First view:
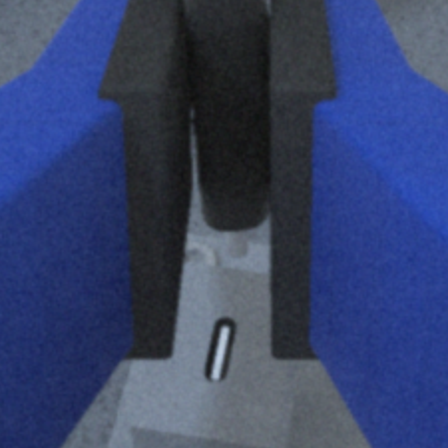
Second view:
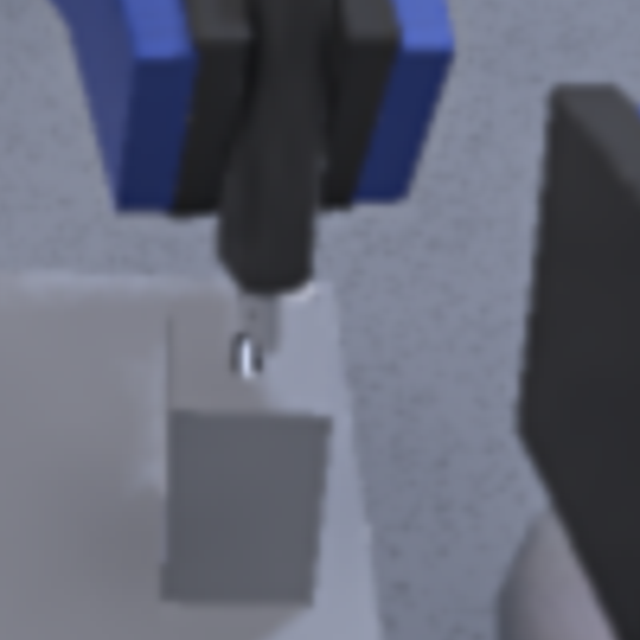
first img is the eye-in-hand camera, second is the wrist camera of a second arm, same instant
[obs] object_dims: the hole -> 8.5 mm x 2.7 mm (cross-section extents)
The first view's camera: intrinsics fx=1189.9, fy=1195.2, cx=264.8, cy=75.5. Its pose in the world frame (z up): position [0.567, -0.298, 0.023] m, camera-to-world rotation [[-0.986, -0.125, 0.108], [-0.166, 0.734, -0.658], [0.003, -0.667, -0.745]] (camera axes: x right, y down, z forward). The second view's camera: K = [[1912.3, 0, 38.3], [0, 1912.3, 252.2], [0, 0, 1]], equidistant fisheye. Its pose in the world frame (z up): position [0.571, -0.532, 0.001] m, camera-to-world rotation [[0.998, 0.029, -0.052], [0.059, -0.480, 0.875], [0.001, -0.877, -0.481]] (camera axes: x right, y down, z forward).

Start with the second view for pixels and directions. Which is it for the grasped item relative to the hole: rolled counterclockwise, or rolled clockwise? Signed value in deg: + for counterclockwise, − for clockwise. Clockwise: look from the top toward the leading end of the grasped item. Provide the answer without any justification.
17
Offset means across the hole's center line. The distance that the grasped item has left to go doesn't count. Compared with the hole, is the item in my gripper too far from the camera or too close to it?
It's too close to the camera.
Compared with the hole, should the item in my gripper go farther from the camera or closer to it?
It should go farther from the camera.
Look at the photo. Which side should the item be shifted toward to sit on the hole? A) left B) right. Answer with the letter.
A
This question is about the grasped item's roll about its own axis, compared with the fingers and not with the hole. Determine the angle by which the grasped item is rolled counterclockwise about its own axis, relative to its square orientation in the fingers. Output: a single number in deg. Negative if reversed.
8
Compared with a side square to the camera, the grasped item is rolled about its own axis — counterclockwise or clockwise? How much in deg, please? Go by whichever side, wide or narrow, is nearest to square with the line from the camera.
Hard to tell from this view: somewhere between 9° counterclockwise and 44° counterclockwise. I'd look again from closer, or from another side.
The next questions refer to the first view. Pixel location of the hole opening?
(220, 349)
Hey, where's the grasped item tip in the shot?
(234, 229)
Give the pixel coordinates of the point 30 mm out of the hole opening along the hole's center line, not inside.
(212, 195)
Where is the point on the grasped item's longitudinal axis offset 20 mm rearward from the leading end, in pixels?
(230, 120)
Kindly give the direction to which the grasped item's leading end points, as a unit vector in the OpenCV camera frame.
[0.00, 0.66, 0.75]
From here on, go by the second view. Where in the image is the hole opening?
(247, 353)
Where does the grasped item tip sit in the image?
(258, 334)
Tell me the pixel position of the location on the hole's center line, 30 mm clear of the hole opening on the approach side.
(263, 85)
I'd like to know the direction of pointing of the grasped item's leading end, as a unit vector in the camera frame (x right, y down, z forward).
[0.00, 0.88, 0.47]
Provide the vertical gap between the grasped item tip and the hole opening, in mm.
8.8
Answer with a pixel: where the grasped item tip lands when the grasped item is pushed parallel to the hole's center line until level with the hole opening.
(253, 411)
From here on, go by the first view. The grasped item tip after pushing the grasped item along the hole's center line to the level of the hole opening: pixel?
(235, 270)
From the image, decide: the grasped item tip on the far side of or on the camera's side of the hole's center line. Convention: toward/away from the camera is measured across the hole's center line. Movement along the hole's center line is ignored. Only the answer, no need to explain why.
far side
